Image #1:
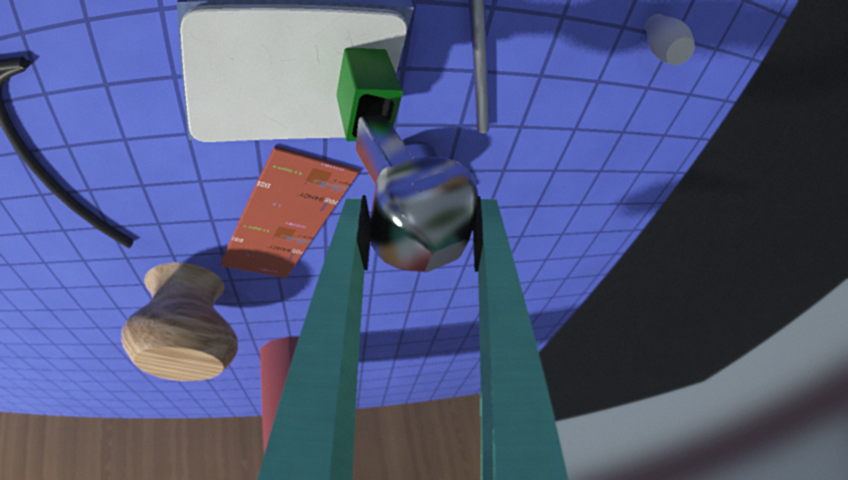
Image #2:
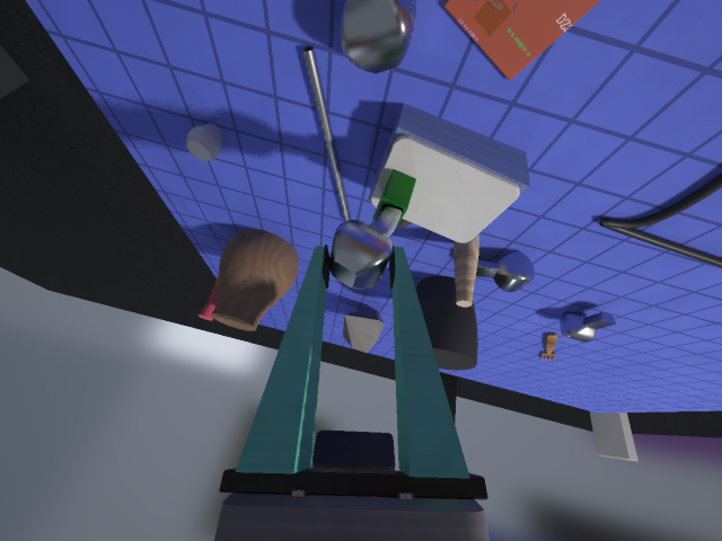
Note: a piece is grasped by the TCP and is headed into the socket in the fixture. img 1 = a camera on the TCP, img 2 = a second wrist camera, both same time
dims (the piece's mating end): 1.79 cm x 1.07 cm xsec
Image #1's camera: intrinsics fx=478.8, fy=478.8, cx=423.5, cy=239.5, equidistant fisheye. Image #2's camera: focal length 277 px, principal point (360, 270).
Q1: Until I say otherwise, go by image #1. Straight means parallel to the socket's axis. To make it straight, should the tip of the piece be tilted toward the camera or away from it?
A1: The tip should be tilted 10° away from the camera.
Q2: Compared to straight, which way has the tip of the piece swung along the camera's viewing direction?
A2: Toward the camera
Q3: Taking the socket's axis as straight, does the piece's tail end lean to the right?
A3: yes
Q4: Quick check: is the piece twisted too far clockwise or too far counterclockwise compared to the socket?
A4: counterclockwise
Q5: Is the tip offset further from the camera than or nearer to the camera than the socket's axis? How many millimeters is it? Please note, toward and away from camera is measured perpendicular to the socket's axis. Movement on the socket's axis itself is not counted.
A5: further, 2.4 mm
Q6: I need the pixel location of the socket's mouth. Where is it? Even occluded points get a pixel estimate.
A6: (373, 116)
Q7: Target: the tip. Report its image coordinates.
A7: (370, 130)
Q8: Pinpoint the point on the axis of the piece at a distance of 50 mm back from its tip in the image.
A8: (440, 245)
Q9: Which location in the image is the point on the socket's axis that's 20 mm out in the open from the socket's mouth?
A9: (385, 156)
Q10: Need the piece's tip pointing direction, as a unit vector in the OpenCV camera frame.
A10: [-0.48, -0.80, 0.37]
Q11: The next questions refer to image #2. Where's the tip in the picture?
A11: (391, 217)
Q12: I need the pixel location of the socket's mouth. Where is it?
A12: (388, 214)
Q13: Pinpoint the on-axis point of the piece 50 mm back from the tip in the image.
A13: (347, 270)
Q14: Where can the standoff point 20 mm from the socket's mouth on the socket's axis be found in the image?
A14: (380, 238)
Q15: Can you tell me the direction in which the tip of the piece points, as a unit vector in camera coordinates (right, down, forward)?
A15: [0.51, -0.66, 0.56]
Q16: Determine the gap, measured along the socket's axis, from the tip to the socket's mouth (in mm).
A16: 3.8 mm
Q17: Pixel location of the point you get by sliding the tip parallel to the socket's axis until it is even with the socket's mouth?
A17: (392, 212)
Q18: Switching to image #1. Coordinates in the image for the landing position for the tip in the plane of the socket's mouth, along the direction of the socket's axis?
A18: (368, 123)
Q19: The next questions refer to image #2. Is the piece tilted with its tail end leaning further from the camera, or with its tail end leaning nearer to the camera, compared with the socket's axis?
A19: nearer
